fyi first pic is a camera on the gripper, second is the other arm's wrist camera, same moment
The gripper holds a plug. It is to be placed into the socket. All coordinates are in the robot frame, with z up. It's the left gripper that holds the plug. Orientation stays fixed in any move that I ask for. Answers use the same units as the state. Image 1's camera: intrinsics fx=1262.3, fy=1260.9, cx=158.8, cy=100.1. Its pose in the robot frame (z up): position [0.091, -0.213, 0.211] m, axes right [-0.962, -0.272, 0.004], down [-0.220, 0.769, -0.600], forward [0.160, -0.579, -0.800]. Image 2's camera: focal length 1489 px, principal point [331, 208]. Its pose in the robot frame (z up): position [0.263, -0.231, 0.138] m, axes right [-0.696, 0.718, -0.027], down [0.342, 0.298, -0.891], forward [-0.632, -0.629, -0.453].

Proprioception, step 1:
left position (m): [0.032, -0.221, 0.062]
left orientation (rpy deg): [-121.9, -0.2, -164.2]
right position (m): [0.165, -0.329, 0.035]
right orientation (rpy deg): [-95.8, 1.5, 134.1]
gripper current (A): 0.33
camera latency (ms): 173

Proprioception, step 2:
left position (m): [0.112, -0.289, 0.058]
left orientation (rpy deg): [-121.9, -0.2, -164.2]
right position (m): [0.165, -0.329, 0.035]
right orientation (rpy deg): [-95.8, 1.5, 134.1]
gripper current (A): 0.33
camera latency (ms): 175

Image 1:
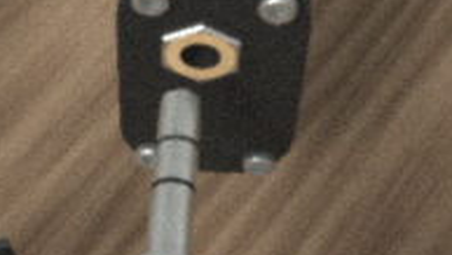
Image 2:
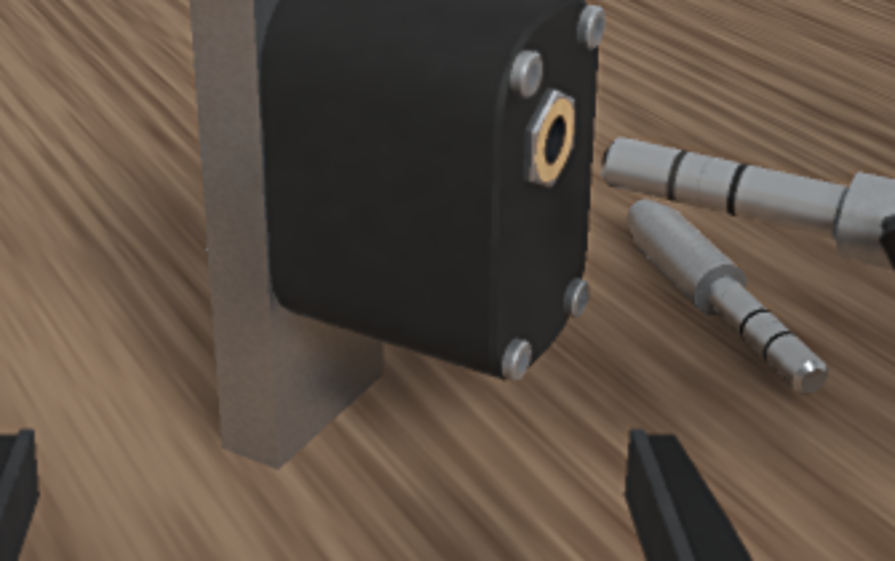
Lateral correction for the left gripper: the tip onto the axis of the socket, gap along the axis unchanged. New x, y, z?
[0.110, -0.289, 0.058]
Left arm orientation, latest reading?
[-121.9, -0.2, -164.2]
